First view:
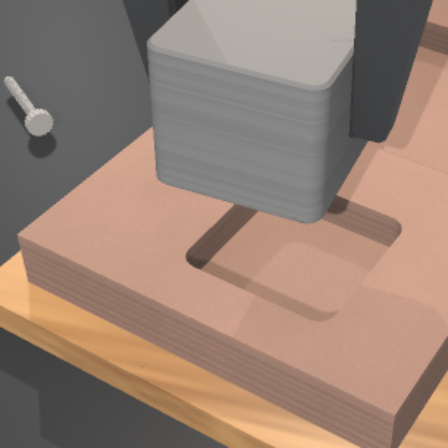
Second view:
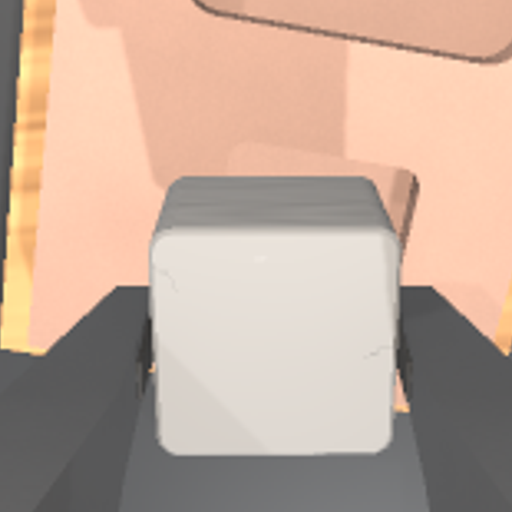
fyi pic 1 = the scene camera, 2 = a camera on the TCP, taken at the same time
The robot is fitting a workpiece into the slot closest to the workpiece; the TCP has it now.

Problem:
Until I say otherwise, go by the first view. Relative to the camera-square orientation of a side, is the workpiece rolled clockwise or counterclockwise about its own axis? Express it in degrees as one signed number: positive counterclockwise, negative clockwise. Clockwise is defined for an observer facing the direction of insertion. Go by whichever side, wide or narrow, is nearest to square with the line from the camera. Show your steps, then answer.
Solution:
Across its leading end, its midline runs from [193, 135] to [345, 176]
Square to the camera, that would run from [184, 153] to [349, 157]
So it's rolled about 22° clockwise
Answer: -22

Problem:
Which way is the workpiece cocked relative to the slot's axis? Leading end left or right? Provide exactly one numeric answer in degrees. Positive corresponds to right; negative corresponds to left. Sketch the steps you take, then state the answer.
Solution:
Leading end at [267, 155]
30 mm back along its center line: [270, 23]
If it were straight, that would be at [266, 24]
The difference has a component of 3.7 px right
At about 5.55 px/mm, that's 3.7 / 5.55 = 0.7 mm
Its tail end leans asin(0.7 / 30) = 1° that way, so its leading end points left
Answer: -1

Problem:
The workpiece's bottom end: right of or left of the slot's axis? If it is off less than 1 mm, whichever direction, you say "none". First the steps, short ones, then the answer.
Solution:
Leading end at [267, 155], slot at [296, 241]
Gap along the axis ≈ 19.5 mm
Pushed straight in, it lands at [268, 228]
Its miss has a component of 27.6 px left
Scale that way ≈ 4.74 px/mm
Offset = 27.6 / 4.74 = 5.8 mm
Answer: left

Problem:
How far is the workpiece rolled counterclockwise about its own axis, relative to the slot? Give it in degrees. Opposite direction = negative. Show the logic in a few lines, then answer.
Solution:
Across its leading end, its midline runs from [193, 135] to [345, 176]
Matched to the slot, that would run from [200, 128] to [338, 184]
So it's rolled about 10° counterclockwise
Answer: 10

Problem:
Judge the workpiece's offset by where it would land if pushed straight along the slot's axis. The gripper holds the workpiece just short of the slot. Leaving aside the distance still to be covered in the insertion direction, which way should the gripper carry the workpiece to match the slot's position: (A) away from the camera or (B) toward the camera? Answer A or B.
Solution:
B

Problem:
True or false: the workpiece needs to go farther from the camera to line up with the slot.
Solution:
False
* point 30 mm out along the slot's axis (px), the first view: [297, 125]
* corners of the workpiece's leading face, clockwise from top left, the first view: [227, 94], [371, 131], [315, 226], [154, 181]
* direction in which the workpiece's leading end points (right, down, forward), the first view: [-0.06, 0.77, 0.64]
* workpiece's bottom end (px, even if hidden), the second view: [272, 276]
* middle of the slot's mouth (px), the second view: [310, 247]
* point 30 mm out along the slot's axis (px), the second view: [316, 309]
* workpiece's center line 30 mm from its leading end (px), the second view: [275, 347]
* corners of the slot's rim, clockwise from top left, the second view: [231, 138], [423, 171], [382, 347], [202, 318]
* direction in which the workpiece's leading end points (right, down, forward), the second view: [-0.01, -0.37, 0.93]
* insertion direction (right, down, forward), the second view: [0.00, -0.39, 0.92]
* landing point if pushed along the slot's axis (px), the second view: [272, 238]

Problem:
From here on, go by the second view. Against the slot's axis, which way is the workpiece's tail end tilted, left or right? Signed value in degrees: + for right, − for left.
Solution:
1
